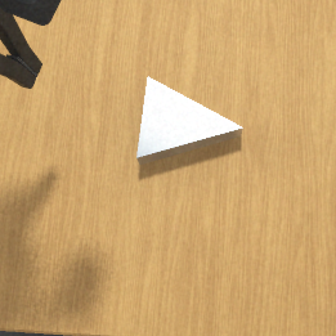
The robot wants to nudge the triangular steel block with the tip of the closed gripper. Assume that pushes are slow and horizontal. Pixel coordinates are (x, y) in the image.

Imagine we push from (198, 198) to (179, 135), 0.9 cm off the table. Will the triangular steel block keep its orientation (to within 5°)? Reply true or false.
true
